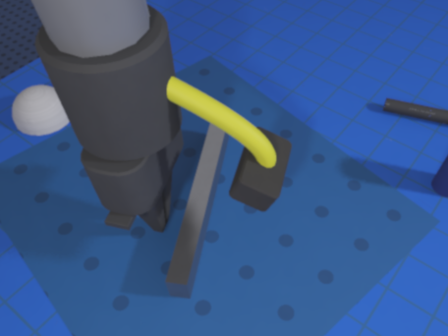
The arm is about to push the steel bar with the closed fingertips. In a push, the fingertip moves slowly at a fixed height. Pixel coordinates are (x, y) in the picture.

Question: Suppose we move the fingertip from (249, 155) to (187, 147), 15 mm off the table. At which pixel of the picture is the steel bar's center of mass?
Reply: (202, 198)

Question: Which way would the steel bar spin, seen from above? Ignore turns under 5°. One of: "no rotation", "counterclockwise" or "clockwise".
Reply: counterclockwise
